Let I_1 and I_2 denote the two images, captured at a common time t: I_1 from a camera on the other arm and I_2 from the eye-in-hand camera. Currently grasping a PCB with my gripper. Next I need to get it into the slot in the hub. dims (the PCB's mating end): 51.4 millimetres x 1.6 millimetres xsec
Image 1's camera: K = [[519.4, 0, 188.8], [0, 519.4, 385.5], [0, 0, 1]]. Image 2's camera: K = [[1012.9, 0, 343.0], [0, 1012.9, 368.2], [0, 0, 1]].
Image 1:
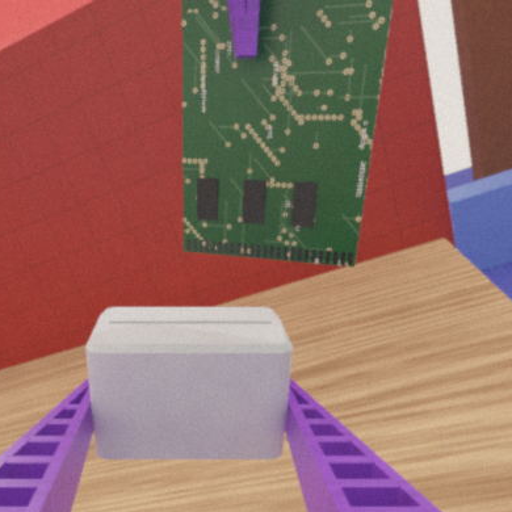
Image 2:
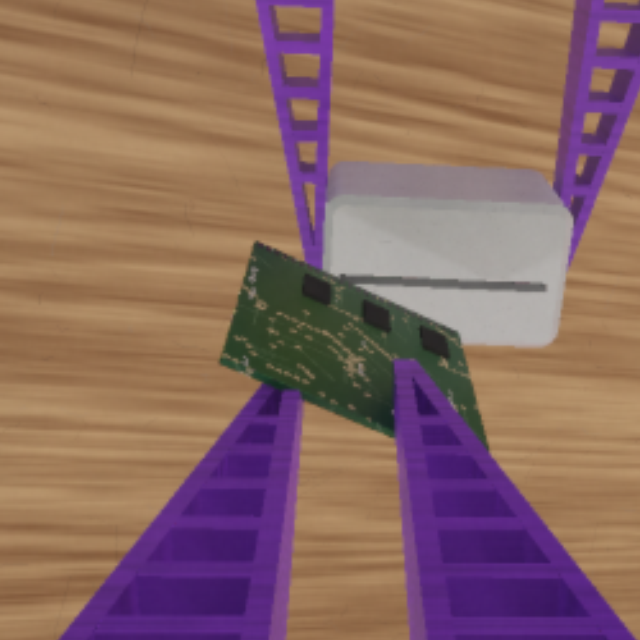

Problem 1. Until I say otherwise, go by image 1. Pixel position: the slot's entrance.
[190, 321]

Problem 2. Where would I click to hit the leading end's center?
[264, 258]

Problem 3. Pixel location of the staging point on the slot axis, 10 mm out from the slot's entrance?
[190, 291]

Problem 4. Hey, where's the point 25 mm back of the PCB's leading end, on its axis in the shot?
[270, 166]

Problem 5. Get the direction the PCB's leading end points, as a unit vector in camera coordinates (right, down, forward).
[0.00, 0.89, 0.45]

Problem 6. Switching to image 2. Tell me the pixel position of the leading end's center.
[357, 289]

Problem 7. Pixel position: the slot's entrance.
[442, 283]

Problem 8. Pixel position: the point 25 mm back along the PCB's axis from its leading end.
[358, 330]

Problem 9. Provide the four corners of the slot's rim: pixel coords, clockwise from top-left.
[338, 274], [547, 284], [546, 292], [338, 283]

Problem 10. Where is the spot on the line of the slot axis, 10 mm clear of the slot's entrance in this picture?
[446, 297]

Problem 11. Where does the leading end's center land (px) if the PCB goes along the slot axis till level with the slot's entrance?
[356, 260]

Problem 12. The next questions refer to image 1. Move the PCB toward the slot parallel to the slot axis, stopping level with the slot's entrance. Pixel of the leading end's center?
[260, 327]

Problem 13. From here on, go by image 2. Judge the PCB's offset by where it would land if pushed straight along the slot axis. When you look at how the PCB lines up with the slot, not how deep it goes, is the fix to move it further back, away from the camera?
Yes

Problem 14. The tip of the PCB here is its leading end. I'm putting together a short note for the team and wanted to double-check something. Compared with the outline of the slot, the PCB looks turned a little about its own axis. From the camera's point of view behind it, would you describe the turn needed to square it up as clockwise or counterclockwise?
Counterclockwise

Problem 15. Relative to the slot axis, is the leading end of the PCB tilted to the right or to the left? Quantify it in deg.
0 degrees

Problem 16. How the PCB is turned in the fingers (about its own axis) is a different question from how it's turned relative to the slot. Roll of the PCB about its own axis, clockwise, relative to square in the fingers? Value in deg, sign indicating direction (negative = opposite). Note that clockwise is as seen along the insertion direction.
25
